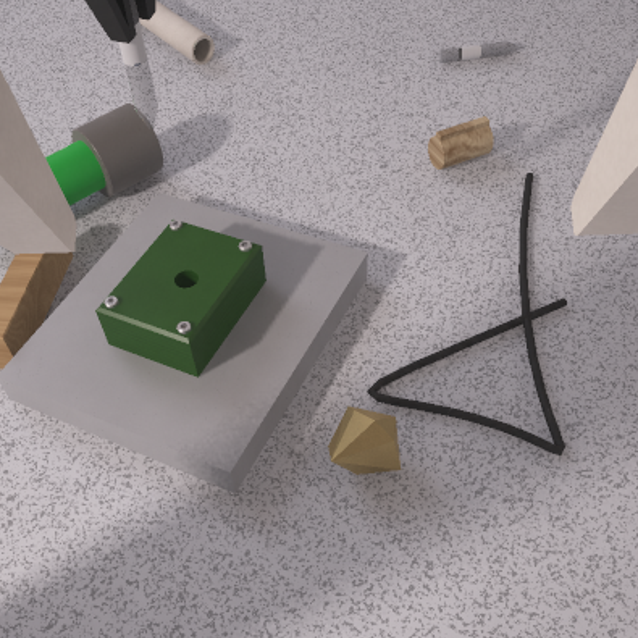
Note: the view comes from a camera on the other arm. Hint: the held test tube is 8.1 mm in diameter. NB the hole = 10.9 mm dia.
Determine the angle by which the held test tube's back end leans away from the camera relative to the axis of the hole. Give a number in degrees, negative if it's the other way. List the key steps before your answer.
If it were straight, the held test tube would be seen about 58° from end-on
It's seen about 58° from end-on
Its back end leans 58 - 58 = 0°
Final answer: 0
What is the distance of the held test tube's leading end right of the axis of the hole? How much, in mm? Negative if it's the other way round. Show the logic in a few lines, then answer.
Tip at (151, 126), hole at (186, 279)
Gap along the axis ≈ 75.6 mm
Pushed straight in, it lands at (187, 280)
Its miss has a component of 1.0 px right
Scale that way ≈ 2.27 px/mm
Offset = 1.0 / 2.27 = 0.4 mm
Final answer: 0.4
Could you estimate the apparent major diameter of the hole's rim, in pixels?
25 px
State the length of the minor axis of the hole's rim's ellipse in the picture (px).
17 px
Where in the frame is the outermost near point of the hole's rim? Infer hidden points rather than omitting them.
(188, 287)
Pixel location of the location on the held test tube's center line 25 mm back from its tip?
(135, 58)
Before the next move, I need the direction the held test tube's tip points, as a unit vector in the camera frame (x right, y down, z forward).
[0.06, 0.57, 0.82]
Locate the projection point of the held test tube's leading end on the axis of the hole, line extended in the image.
(149, 125)
